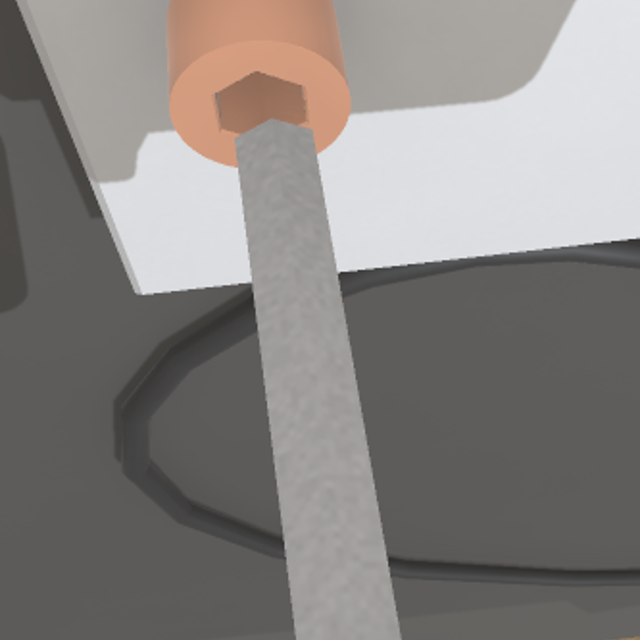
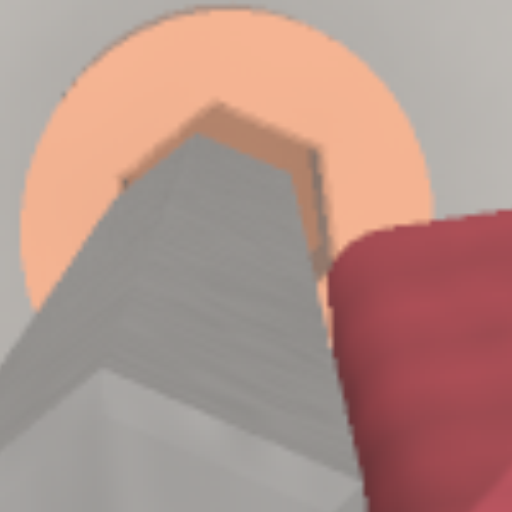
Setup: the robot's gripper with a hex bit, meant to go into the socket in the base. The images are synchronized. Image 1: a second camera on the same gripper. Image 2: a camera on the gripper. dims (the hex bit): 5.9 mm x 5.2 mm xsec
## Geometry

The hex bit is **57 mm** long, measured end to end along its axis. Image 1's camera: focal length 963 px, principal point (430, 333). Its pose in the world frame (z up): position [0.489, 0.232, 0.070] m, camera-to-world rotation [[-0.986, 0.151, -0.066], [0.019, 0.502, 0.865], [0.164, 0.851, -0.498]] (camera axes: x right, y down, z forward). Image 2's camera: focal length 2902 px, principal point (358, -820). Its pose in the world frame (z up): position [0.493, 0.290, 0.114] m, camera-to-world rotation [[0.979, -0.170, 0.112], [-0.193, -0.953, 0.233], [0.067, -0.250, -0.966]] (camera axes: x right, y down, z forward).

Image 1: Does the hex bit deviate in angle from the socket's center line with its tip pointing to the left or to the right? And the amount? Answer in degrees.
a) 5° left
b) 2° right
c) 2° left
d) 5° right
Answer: c
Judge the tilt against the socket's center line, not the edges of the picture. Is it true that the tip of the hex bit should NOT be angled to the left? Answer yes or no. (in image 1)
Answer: yes
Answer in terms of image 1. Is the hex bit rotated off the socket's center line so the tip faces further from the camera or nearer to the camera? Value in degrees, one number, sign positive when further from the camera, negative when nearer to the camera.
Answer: -1
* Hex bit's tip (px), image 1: (275, 144)
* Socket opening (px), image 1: (261, 110)
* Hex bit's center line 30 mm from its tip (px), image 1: (340, 581)
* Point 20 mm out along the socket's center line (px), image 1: (288, 360)
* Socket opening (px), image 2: (228, 224)
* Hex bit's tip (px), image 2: (208, 239)
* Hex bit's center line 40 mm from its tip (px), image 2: (173, 443)
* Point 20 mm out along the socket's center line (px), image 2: (248, 308)
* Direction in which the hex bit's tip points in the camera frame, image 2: [-0.04, 0.27, 0.96]
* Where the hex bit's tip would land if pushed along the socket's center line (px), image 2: (206, 228)
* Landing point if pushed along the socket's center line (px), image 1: (271, 109)
